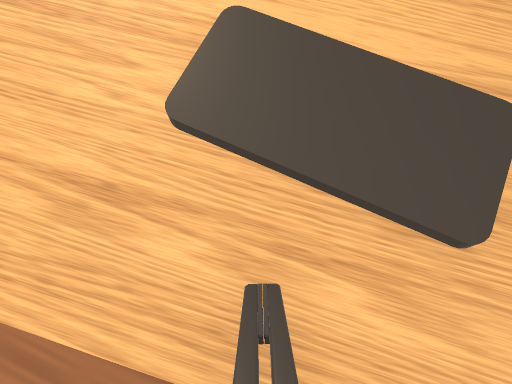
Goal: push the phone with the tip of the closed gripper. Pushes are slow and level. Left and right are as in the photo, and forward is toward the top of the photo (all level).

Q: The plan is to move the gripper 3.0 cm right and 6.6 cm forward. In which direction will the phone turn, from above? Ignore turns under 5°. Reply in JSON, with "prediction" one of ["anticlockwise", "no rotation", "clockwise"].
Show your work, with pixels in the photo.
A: The push goes from (262, 287) to (327, 135).
In the photo, it goes mostly up.
The center of mass is at (338, 115).
The push's line passes through the center of mass.
Pushing up, through the center of mass, slides it with almost no turn.
Answer: {"prediction": "no rotation"}

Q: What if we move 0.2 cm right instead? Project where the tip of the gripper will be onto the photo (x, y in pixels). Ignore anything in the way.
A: (267, 287)

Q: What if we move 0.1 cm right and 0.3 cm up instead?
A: (264, 286)

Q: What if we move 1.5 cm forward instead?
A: (262, 248)
